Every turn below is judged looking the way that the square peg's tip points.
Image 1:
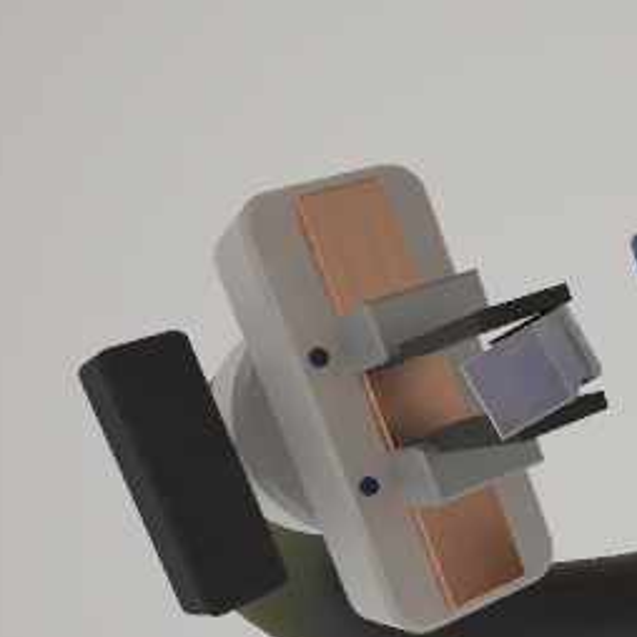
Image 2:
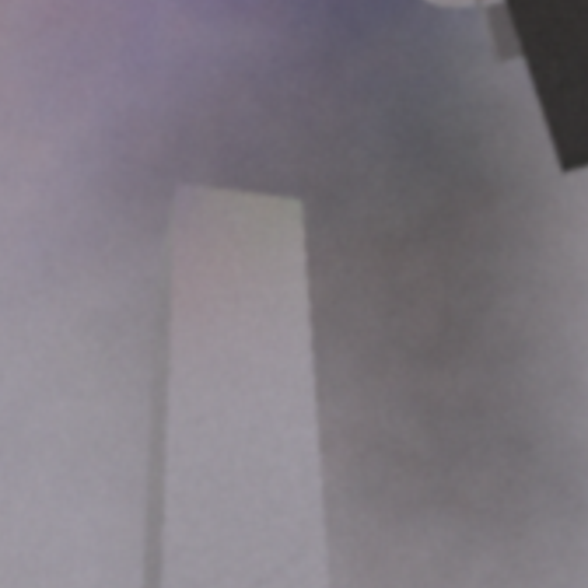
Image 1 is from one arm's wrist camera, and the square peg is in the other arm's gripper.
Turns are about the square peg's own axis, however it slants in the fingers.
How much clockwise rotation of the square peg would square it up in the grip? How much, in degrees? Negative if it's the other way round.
-11
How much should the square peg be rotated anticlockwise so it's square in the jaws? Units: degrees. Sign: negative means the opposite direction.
+11
